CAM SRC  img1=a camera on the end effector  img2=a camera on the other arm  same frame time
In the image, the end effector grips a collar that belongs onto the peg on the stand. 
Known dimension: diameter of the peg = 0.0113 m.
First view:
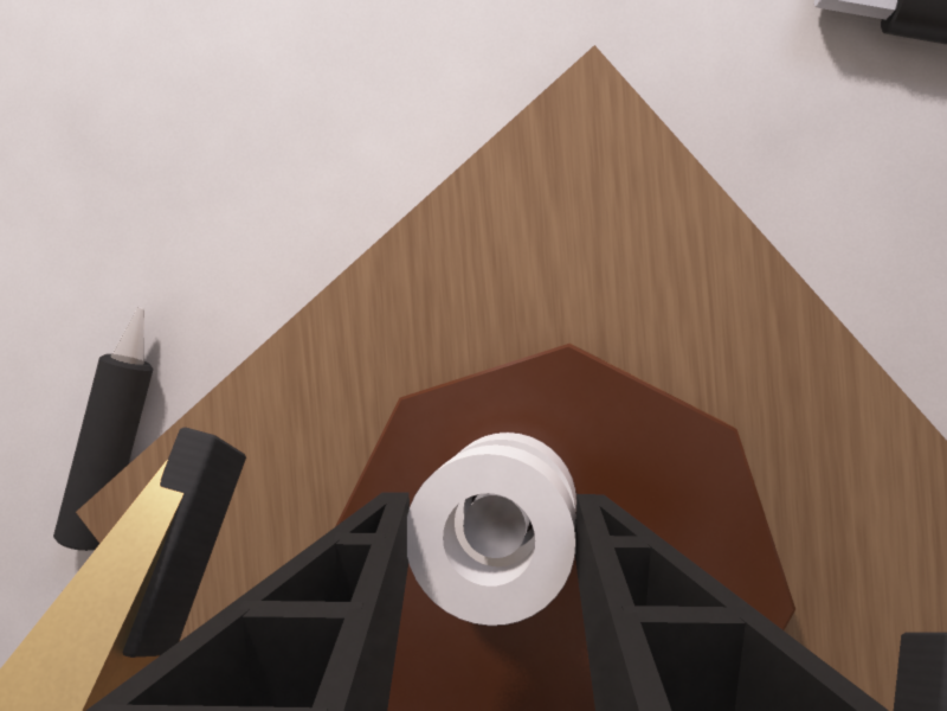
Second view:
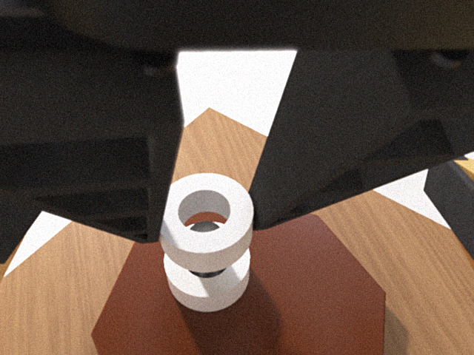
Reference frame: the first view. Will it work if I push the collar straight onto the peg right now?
Yes. It's lined up and straight, so guide it straight on.
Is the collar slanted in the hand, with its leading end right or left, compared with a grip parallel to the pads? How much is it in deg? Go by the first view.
7 degrees right
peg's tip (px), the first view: [494, 526]
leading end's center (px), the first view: [496, 524]
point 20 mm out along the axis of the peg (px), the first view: [478, 556]
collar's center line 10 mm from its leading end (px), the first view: [489, 537]
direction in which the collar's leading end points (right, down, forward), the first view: [0.15, -0.02, 0.99]
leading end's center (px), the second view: [206, 231]
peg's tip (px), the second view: [205, 236]
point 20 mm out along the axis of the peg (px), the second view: [201, 195]
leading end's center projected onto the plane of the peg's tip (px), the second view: [206, 233]
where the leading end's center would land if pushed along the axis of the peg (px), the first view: [497, 522]
